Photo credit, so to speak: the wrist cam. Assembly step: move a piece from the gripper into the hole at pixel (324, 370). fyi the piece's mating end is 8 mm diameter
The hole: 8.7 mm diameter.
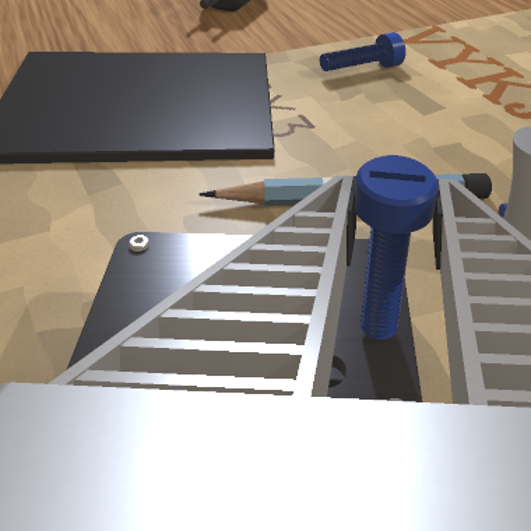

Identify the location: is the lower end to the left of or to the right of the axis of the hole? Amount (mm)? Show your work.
Lower end at [379, 325], hole at [324, 370]
Gap along the axis ≈ 1.7 mm
Pushed straight in, it lands at [378, 332]
Its miss has a component of 49.9 px to the right
Scale that way ≈ 4.95 px/mm
Offset = 49.9 / 4.95 = 10.1 mm
So: 10.1 mm right
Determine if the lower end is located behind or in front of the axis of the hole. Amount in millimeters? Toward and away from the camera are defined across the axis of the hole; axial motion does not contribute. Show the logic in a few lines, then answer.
Lower end at [379, 325], hole at [324, 370]
Gap along the axis ≈ 1.7 mm
Pushed straight in, it lands at [378, 332]
Its miss has a component of 43.0 px away from the viewer
Scale that way ≈ 3.75 px/mm
Offset = 43.0 / 3.75 = 11.5 mm
So: 11.5 mm behind
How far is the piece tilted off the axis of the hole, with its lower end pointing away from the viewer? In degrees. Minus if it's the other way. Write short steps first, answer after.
If it were straight, the piece would be seen about 47° from end-on
It's seen about 43° from end-on
Its tail end leans 47 - 43 = 4° toward the viewer, so its lower end points away from the viewer
So: 4
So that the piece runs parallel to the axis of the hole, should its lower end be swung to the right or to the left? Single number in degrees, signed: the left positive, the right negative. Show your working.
Lower end at [379, 325]
30 mm back along its center line: [393, 211]
If it were straight, that would be at [392, 205]
The difference has a component of 1.4 px to the right
At about 5.25 px/mm, that's 1.4 / 5.25 = 0.3 mm
Its tail end leans asin(0.3 / 30) = 1° that way, so its lower end points to the left
So: -1
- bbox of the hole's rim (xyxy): [302, 353, 346, 387]
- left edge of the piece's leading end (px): [360, 323]
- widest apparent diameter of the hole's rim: 44 px
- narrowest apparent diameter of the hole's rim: 35 px
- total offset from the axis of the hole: 15.3 mm
